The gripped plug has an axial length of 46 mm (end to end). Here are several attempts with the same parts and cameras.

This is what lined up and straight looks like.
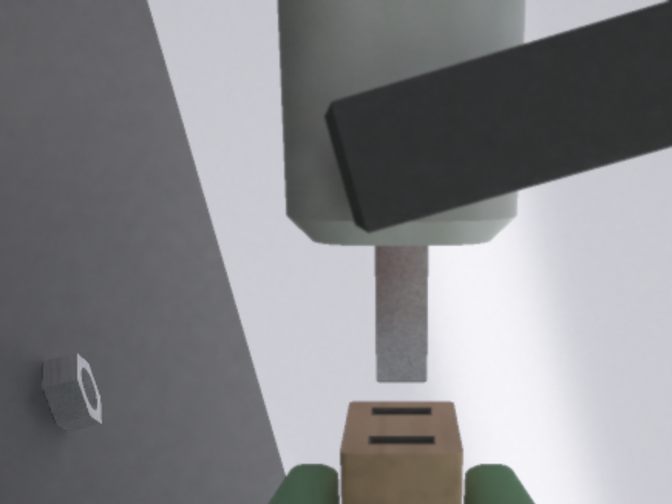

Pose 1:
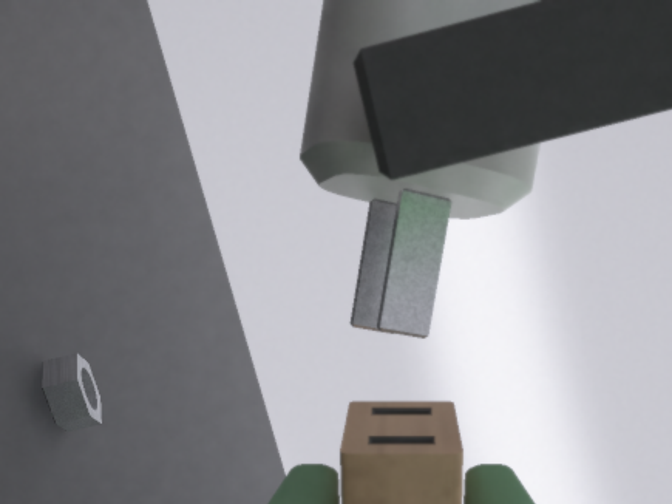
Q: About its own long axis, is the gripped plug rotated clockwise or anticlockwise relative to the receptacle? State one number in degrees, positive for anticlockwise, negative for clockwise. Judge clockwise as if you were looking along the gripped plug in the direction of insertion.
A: 17.1

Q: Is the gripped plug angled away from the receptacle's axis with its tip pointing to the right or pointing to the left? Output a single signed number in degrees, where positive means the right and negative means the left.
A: -9.8

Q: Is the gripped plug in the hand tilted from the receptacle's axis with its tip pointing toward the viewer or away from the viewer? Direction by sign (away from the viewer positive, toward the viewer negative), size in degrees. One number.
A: -12.4

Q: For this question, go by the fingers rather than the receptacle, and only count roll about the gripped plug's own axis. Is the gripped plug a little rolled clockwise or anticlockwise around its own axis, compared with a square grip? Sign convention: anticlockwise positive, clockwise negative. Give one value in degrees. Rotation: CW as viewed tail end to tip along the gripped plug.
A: 16.1

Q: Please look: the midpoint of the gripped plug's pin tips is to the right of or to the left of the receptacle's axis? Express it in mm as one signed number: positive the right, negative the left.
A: -1.9
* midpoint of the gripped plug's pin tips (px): (386, 332)
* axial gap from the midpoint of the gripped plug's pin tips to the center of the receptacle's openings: 12.4 mm

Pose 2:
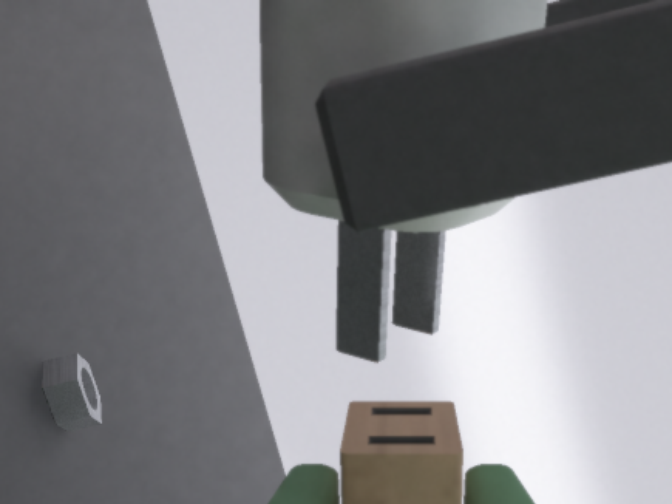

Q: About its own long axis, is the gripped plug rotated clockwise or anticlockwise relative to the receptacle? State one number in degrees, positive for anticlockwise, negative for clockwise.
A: -31.9

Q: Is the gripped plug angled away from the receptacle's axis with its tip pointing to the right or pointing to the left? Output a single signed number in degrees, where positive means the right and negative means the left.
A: -2.9

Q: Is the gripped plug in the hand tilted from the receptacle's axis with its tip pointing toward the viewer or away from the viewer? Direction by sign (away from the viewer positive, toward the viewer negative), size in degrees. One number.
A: 7.9

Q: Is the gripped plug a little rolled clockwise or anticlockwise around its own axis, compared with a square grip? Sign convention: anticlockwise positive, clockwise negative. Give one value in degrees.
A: -31.9

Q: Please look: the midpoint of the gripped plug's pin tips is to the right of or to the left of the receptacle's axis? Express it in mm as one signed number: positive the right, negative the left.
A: -1.6
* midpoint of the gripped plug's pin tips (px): (388, 342)
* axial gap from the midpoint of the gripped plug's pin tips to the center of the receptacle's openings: 11.7 mm
